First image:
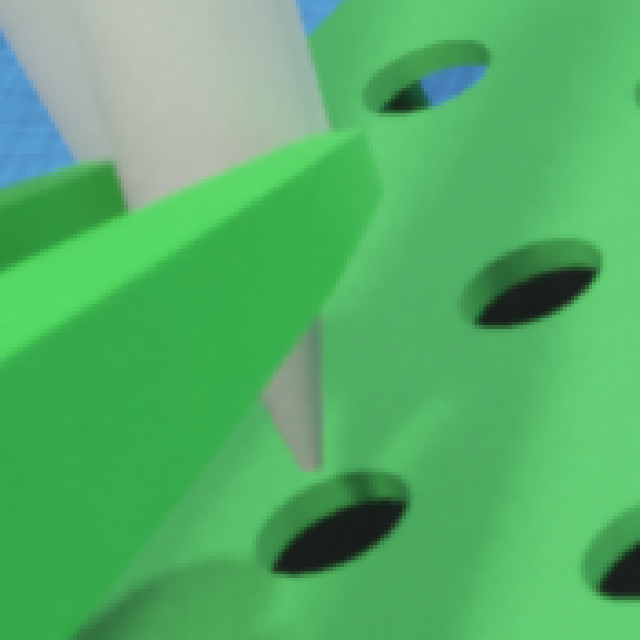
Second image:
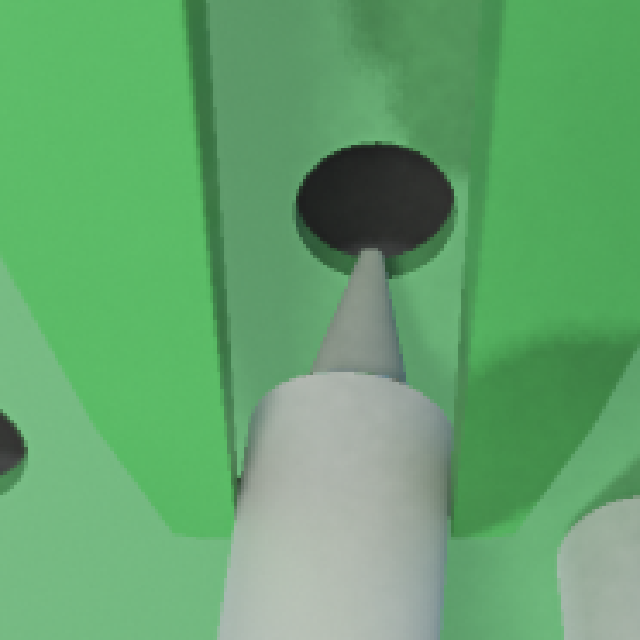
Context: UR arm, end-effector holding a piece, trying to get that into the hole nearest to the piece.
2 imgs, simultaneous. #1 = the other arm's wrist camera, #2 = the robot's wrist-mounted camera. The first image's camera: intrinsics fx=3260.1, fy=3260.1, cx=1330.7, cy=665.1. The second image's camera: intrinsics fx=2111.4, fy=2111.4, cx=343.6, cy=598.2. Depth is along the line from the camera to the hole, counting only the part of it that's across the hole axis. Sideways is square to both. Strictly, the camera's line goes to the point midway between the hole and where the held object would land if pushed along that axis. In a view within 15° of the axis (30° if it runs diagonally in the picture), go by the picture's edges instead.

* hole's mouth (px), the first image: (332, 522)
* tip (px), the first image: (312, 467)
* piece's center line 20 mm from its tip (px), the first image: (242, 215)
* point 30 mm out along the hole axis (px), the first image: (148, 192)
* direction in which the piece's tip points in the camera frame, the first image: [0.10, 0.87, 0.49]
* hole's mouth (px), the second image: (375, 212)
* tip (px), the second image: (371, 256)
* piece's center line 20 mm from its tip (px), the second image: (347, 472)
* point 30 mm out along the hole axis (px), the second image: (380, 470)
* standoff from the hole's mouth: 4.8 mm
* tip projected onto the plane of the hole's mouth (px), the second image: (370, 220)
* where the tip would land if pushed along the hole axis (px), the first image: (339, 516)
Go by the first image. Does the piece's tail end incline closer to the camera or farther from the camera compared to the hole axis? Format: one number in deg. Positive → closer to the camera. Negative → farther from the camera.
-7
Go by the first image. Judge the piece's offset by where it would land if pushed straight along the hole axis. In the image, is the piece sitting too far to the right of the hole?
Yes
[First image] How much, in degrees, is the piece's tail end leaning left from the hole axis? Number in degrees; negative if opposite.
-12
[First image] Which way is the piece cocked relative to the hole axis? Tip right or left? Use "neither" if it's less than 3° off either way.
left
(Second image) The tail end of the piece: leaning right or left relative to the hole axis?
left
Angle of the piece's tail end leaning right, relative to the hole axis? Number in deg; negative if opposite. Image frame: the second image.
-5
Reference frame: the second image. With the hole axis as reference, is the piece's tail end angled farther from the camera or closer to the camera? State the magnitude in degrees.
13° farther
